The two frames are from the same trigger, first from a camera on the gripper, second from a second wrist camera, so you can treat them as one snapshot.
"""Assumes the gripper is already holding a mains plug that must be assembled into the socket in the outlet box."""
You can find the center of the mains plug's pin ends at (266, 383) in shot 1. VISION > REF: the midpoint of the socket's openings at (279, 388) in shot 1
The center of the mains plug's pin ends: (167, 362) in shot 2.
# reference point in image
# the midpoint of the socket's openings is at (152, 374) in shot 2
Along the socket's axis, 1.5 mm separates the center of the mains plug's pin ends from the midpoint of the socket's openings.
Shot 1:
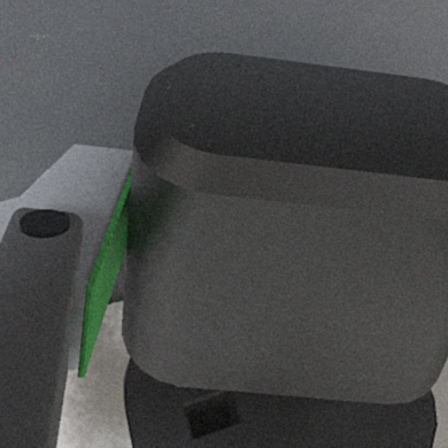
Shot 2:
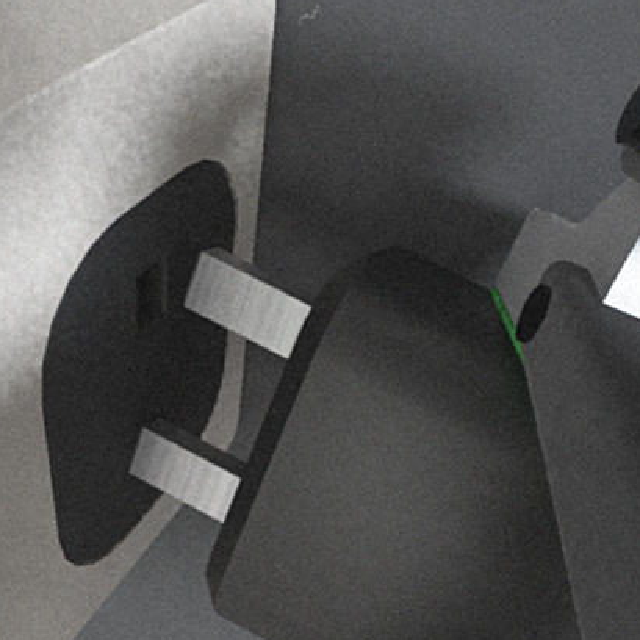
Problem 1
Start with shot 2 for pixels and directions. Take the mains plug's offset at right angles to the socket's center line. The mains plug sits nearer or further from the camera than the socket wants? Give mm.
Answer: Nearer, 1 mm.
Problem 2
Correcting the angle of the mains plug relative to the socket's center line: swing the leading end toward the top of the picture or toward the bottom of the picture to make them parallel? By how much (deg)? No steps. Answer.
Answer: 4 degrees down
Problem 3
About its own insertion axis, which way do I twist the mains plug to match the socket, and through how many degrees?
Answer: Counterclockwise, through 21 degrees.
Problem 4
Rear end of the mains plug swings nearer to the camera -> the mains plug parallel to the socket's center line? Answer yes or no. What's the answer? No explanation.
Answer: Yes
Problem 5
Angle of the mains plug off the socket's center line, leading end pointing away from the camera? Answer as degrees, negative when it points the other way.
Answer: -5
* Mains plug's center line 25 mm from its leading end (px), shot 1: (292, 274)
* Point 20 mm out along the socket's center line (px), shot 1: (287, 309)
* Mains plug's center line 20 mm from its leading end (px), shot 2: (323, 442)
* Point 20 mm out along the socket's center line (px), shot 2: (308, 441)
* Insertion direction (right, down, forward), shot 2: [-0.90, -0.39, 0.18]
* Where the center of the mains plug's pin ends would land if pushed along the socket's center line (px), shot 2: (156, 357)
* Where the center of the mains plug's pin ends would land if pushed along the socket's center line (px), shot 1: (265, 388)
